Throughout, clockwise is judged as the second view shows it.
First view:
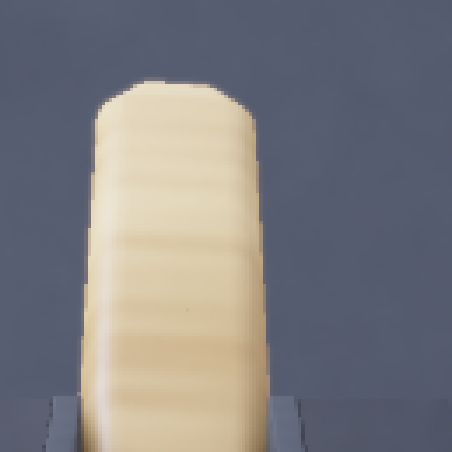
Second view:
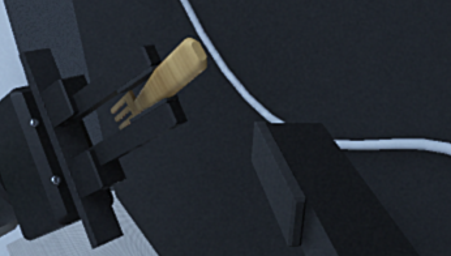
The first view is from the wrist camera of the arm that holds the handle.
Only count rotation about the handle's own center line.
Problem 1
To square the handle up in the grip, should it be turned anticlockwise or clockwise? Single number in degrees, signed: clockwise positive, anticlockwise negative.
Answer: +4
